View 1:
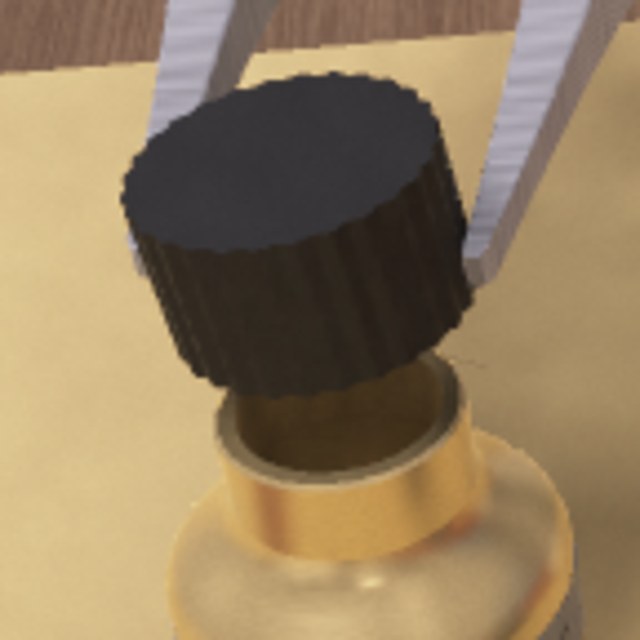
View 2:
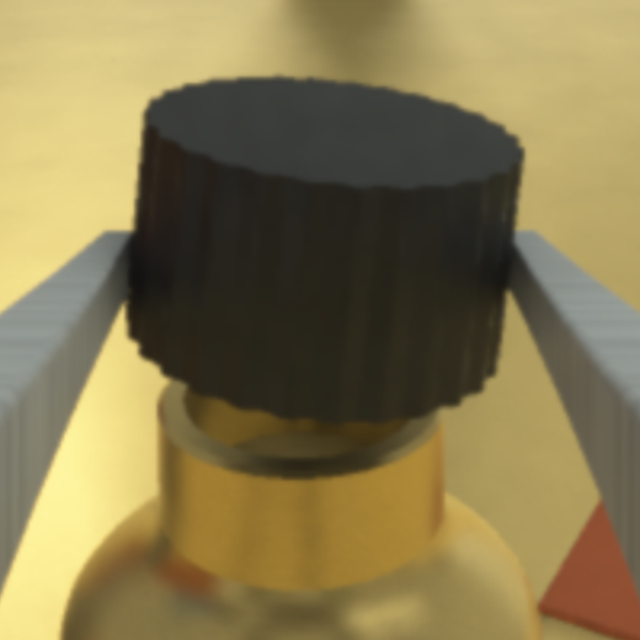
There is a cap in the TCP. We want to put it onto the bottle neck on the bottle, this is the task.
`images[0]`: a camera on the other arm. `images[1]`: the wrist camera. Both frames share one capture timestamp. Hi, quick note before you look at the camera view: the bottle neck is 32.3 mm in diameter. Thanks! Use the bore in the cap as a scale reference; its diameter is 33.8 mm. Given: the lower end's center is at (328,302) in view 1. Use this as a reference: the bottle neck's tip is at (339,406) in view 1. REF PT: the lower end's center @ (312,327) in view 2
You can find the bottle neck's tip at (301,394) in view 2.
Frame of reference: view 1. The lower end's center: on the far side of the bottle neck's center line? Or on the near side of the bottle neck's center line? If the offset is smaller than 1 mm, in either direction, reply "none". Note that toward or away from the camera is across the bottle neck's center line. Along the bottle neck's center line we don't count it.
Far side

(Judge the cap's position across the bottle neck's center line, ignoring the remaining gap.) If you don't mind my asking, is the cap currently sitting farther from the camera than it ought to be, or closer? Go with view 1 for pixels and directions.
farther

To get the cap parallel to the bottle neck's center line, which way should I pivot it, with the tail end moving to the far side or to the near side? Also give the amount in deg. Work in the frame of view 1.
Near side, 2 degrees

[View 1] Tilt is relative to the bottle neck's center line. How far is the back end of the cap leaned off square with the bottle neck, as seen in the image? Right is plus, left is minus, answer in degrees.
-6°

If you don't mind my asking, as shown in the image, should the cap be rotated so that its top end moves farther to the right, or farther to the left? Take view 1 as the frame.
Its top end should move 6° farther to the right.
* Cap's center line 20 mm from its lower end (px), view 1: (284,171)
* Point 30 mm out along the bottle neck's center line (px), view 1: (299,213)
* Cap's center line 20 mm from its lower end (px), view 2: (332,143)
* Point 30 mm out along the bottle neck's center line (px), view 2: (300,132)
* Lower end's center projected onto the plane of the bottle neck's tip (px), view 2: (312,428)
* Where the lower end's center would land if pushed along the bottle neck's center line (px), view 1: (342,370)
